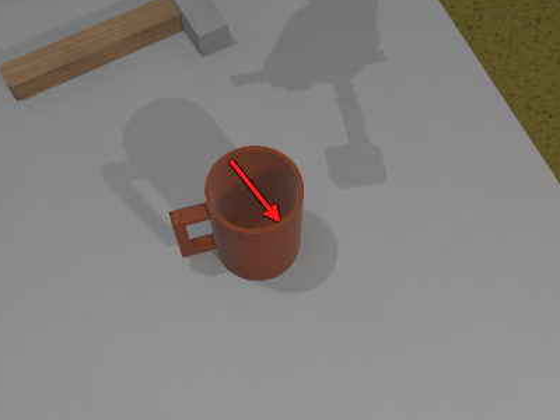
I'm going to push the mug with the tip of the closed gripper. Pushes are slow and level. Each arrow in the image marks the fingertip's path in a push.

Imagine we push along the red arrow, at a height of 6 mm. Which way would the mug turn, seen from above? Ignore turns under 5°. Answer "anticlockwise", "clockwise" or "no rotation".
clockwise
